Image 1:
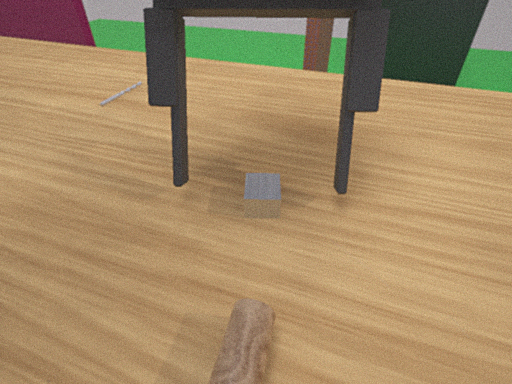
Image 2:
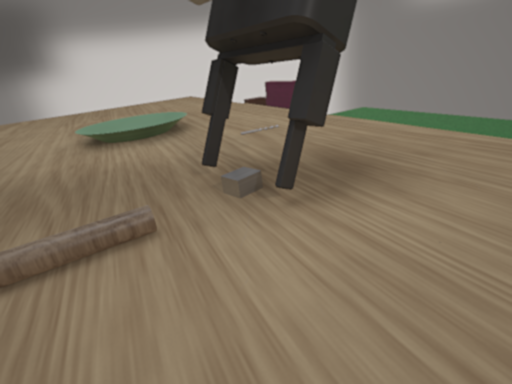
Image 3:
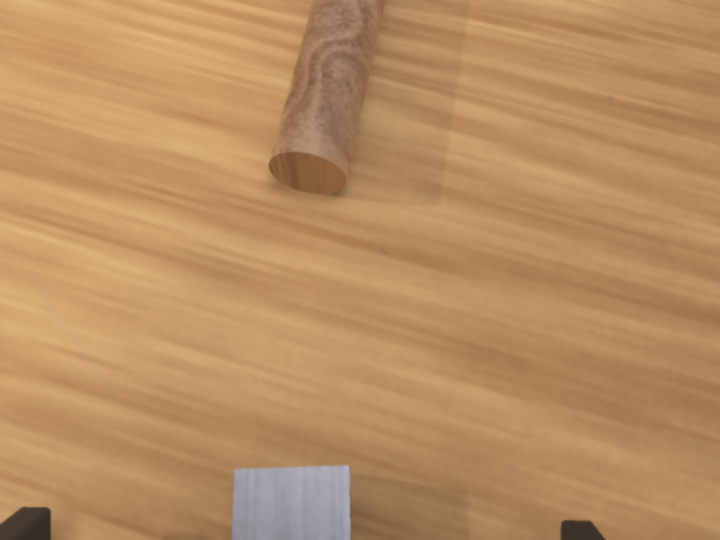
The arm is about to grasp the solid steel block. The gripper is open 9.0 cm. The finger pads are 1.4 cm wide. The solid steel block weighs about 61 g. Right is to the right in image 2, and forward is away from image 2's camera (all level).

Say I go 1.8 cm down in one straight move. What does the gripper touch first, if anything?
The table
